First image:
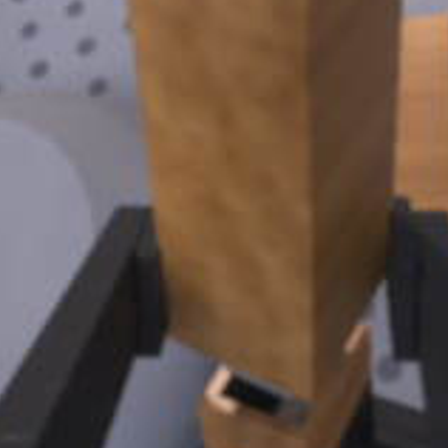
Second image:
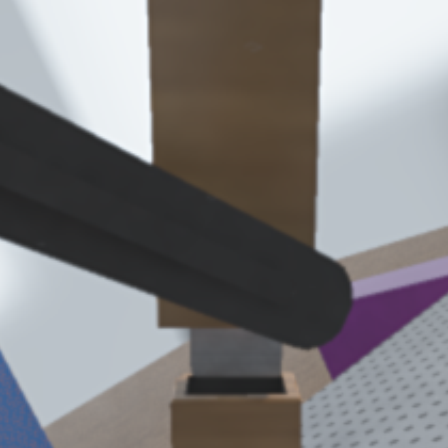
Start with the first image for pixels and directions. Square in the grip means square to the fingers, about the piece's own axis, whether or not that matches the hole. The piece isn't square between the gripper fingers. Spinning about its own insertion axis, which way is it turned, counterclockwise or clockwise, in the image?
clockwise
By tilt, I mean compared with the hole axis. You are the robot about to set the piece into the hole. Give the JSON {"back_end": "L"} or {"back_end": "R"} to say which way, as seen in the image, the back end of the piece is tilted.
{"back_end": "R"}
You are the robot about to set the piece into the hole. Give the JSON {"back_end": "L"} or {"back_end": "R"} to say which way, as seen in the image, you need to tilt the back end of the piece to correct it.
{"back_end": "L"}
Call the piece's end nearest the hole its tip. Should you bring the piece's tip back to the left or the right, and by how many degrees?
The right, 3°
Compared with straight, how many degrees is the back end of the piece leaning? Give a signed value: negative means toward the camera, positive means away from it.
-2°
